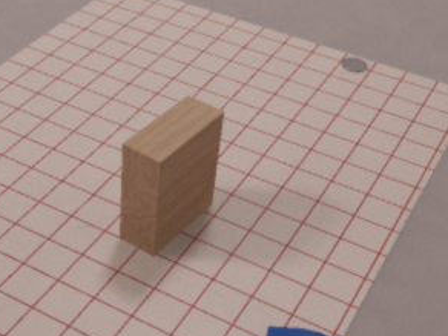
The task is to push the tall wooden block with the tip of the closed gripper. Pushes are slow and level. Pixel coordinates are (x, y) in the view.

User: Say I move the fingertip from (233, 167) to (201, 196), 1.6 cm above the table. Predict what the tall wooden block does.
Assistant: It slides, and turns clockwise by about 10° (seen from above).
